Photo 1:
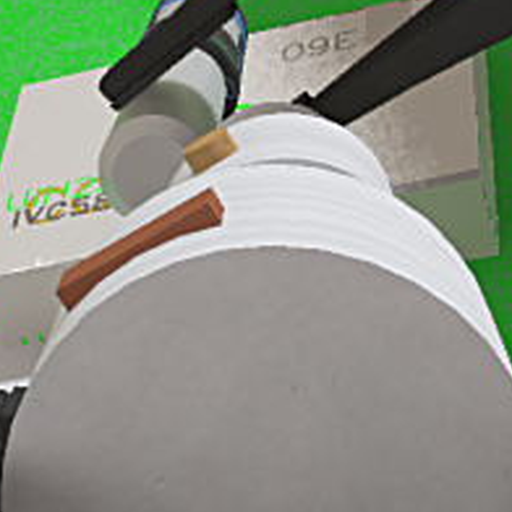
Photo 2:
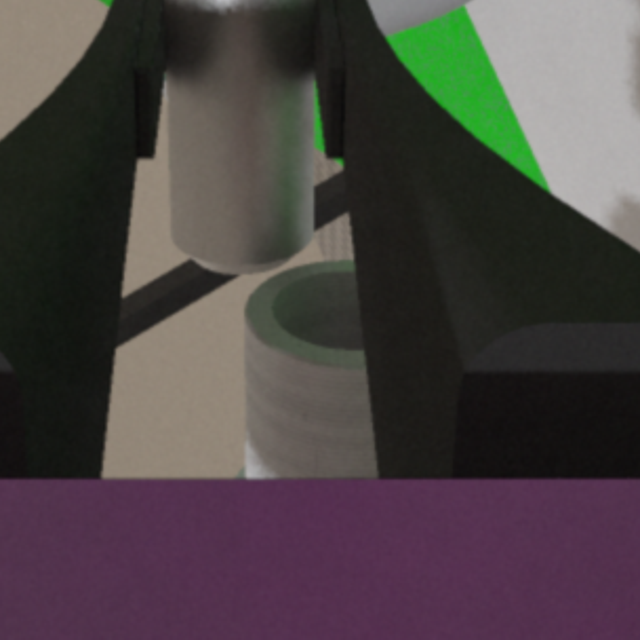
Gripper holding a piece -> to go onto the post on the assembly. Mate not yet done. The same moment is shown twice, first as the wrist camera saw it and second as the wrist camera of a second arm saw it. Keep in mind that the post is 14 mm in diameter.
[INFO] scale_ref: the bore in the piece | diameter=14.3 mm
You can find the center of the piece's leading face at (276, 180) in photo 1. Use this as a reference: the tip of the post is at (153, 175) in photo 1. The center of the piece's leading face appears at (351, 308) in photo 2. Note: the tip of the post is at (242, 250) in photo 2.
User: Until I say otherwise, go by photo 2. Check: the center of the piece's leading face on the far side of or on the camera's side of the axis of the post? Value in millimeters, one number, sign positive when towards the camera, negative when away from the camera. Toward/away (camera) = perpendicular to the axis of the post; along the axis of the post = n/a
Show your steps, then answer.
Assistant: Photo 2: leading end at (351, 308), post at (242, 250)
Photo 1: leading end at (276, 180), post at (153, 175)
Let g be the gap along the axis, d the offset away from photo 2's camera, and s the offset to the right in photo 2
s ≈ 10.2 mm
In photo 2 it looks 5.3 mm out along the axis: 0.89 g - 0.45 d + 0.02 s = 5.3
In photo 1 it looks -4.2 mm out along the axis: 0.23 g + 0.84 d + 0.49 s = -4.2
Solving: g = 0.2 mm, d = -11.0 mm
=> 11.0
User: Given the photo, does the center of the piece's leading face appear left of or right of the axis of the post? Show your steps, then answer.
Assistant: Leading end at (351, 308), post at (242, 250)
Gap along the axis ≈ 0.1 mm
Pushed straight on, it lands at (351, 307)
Its miss has a component of 108.7 px right
Scale that way ≈ 10.63 px/mm
Offset = 108.7 / 10.63 = 10.2 mm
=> Right
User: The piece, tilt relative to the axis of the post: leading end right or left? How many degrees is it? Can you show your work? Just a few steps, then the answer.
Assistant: Leading end at (351, 308)
10 mm back along its center line: (349, 405)
If it were straight, that would be at (349, 405)
The difference has a component of 0.0 px right
At about 10.85 px/mm, that's 0.0 / 10.85 = 0.0 mm
Its tail end leans asin(0.0 / 10) = 0° that way
=> 0 deg
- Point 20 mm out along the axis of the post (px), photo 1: (140, 215)
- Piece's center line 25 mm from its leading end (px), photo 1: (275, 232)
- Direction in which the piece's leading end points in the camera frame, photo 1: [-0.02, -0.37, 0.93]
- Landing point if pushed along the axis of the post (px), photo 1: (276, 180)
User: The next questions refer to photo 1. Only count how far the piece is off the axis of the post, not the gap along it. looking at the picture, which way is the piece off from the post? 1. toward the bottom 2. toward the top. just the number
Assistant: 1
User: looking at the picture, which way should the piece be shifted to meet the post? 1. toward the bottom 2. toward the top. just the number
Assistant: 2
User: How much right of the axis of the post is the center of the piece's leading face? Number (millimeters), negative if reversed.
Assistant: 14.9
